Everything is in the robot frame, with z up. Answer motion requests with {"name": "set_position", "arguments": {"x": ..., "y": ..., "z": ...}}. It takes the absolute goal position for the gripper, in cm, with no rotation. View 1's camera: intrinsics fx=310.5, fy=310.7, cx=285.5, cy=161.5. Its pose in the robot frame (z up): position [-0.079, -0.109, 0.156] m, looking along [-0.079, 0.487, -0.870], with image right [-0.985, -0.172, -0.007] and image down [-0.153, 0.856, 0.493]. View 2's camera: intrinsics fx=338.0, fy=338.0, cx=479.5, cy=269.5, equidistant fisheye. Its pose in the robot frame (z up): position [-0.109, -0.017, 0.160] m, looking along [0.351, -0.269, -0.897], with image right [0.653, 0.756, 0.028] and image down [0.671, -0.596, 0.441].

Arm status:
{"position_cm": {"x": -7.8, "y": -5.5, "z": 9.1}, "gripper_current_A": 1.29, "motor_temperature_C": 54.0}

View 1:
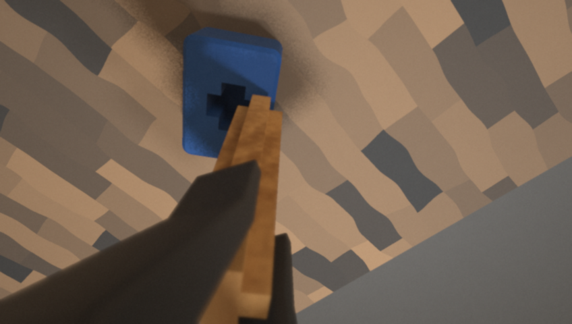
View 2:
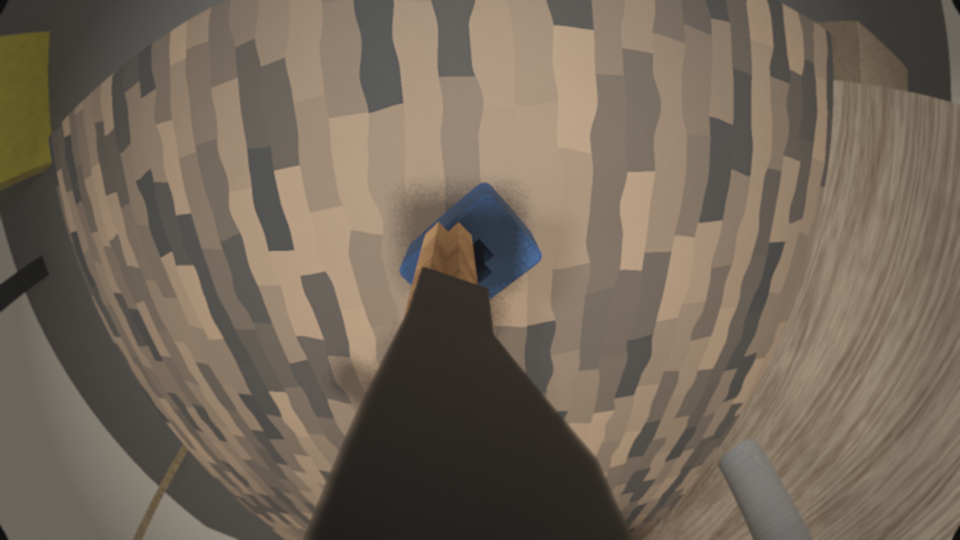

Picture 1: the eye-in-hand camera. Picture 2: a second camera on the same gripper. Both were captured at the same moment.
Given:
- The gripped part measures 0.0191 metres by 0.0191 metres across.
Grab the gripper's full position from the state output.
{"x": -7.8, "y": -5.5, "z": 9.1}
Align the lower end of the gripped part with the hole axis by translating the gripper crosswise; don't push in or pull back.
{"name": "set_position", "arguments": {"x": -6.5, "y": -5.5, "z": 9.1}}
